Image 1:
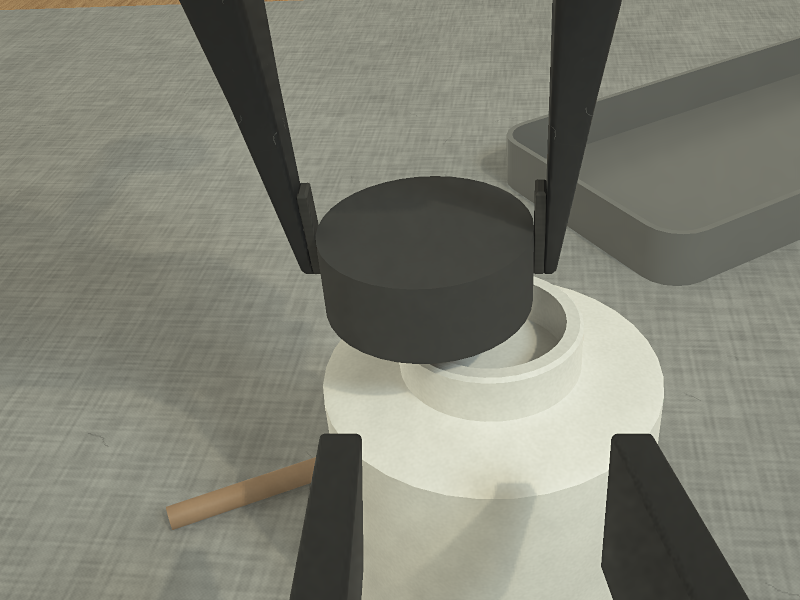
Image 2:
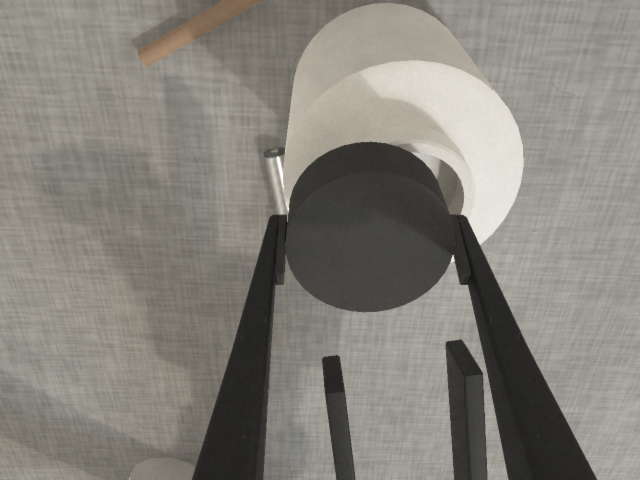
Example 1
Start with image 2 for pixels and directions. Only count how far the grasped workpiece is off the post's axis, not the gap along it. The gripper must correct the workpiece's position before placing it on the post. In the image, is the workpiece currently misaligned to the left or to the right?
To the left

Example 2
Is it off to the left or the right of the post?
left

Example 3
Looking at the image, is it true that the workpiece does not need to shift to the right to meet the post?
No

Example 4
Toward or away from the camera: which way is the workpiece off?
Toward the camera

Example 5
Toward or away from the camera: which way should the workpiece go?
Away from the camera

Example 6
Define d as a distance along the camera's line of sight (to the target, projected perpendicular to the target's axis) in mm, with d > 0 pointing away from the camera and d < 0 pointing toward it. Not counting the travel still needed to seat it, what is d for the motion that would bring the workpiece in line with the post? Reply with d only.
2.9
